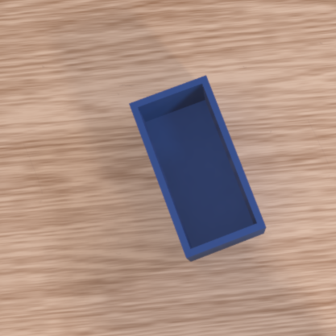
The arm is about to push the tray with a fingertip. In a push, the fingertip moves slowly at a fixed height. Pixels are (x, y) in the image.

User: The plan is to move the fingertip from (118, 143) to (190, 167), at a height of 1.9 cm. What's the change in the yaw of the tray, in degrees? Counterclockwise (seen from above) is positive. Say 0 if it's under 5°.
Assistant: -13
